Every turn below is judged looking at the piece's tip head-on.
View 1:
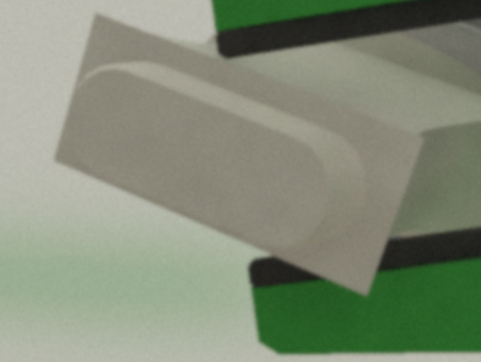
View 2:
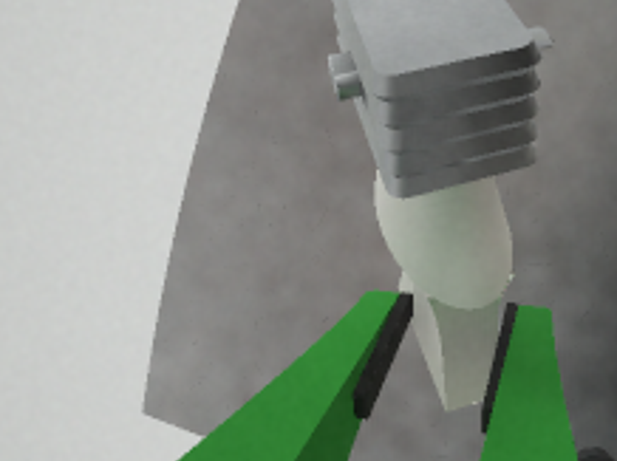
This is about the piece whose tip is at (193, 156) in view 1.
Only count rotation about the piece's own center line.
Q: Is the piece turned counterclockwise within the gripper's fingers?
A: no

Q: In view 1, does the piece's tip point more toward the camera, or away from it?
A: toward
